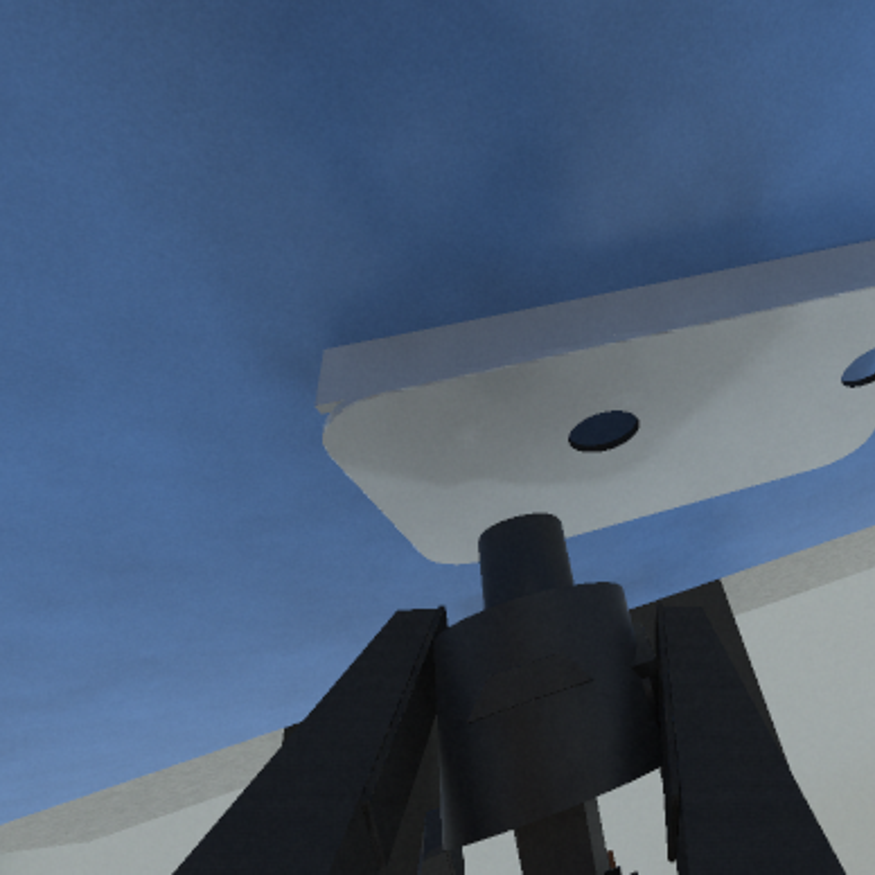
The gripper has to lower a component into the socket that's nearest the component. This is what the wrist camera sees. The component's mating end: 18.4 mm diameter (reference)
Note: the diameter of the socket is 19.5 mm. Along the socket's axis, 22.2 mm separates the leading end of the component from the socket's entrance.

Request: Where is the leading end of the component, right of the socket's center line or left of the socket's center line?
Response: Left
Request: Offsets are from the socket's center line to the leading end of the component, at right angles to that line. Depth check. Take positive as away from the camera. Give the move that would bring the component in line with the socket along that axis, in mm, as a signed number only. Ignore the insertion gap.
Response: +4.9
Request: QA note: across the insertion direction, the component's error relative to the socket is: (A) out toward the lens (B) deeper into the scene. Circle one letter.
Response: A
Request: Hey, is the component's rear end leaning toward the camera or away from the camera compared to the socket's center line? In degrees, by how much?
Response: Away, 4°
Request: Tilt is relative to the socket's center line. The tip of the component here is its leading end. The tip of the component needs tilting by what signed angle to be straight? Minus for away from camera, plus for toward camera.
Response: -4°
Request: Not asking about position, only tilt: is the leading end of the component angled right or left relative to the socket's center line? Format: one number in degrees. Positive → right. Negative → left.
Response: -1
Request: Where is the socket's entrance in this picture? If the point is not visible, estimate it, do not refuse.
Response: [604, 432]
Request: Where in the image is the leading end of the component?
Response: [520, 530]
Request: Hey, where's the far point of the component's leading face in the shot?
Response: [525, 541]
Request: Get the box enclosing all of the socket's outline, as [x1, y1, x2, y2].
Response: [568, 410, 639, 452]
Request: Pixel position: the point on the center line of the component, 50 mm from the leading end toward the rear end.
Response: [565, 829]
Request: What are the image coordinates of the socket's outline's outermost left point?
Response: [568, 441]
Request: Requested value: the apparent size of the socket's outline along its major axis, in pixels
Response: 73 px
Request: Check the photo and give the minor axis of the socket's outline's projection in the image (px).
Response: 38 px
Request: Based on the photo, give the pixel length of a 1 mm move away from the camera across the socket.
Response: 2.0
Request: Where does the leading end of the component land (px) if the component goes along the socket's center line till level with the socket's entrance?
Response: [509, 444]
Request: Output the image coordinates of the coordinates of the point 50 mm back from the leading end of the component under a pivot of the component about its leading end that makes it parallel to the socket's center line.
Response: [559, 833]
